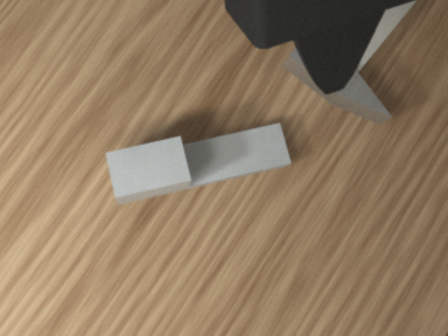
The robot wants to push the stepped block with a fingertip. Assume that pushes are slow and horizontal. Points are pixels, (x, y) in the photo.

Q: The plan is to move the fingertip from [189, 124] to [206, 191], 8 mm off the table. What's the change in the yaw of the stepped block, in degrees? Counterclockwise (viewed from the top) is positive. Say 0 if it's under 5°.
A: -40
